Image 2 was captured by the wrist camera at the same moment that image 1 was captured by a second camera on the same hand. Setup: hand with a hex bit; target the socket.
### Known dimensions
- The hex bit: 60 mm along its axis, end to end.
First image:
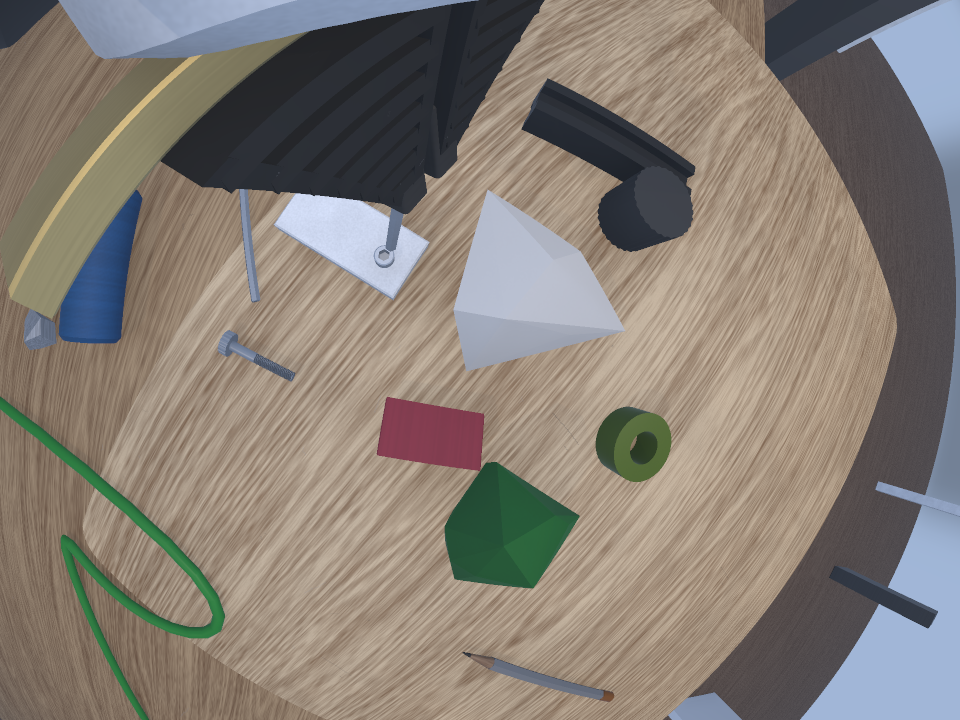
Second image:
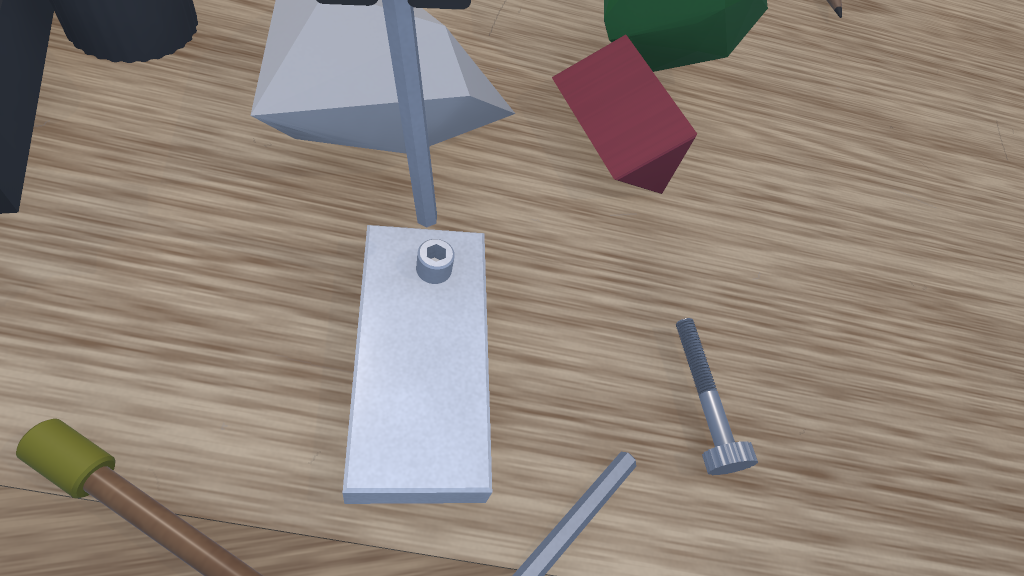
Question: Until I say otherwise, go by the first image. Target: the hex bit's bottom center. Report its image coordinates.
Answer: [390, 246]

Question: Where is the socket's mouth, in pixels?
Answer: [384, 255]

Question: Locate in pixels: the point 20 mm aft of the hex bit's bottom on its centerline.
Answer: [395, 221]

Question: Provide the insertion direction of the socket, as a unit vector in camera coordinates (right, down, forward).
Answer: [-0.20, -0.06, 0.98]

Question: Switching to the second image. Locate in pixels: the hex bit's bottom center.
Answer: [427, 219]

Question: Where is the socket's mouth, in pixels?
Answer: [436, 252]

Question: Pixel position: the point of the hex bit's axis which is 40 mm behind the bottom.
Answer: [401, 28]

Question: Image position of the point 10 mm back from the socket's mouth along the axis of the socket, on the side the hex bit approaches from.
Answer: [440, 221]

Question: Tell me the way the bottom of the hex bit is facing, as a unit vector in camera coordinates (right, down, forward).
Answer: [-0.03, 0.52, 0.85]

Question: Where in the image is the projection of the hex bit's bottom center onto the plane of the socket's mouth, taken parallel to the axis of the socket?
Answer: [424, 245]

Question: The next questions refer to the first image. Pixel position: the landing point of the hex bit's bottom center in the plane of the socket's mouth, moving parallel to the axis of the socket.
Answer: [391, 251]

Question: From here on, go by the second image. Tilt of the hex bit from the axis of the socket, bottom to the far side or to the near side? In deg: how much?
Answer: Far side, 1°

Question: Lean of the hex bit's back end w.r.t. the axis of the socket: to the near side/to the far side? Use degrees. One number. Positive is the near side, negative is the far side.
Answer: 1

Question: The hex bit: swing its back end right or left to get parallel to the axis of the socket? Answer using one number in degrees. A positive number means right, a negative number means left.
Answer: 9

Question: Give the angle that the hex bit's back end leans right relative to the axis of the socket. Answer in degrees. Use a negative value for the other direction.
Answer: -9

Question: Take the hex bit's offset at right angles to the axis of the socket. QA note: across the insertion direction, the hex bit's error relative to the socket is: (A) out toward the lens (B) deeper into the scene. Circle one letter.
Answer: B

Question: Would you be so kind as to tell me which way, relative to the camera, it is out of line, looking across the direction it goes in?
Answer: Away from the camera
